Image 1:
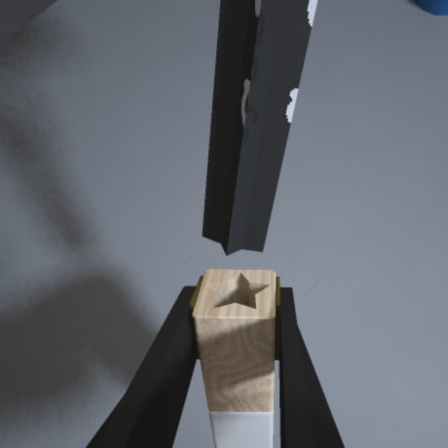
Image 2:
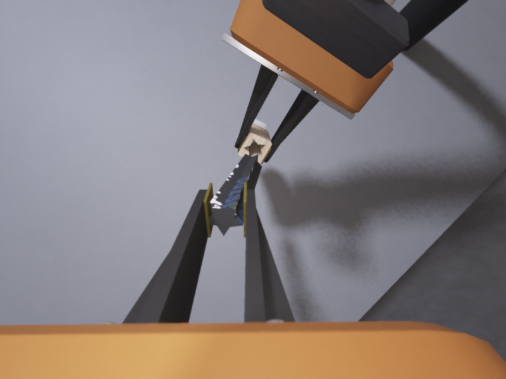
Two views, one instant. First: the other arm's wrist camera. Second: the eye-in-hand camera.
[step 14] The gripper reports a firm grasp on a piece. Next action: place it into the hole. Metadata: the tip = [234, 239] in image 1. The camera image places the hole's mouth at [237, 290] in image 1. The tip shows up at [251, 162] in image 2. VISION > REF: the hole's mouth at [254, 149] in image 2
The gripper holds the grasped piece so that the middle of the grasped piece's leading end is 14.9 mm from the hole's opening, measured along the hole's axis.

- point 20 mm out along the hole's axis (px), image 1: [233, 237]
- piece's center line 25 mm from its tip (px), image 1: [246, 164]
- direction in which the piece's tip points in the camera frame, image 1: [-0.20, 0.76, 0.62]
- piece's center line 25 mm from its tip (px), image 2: [247, 170]
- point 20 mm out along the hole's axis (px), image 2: [255, 156]
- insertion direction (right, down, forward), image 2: [-0.02, -0.49, 0.87]
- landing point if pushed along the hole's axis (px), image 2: [251, 157]
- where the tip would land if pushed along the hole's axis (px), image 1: [237, 276]

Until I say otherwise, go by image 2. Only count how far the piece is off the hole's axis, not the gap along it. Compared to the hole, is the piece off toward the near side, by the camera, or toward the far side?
Toward the far side, 7.8 mm.

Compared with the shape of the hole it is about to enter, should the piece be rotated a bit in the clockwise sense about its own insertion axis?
Yes

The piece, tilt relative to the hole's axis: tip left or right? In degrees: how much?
8° right

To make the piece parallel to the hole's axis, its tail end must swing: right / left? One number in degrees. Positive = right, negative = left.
8

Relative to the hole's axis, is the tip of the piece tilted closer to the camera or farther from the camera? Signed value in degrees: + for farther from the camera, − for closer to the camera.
8

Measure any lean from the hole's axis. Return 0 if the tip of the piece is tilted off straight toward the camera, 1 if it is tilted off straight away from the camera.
1
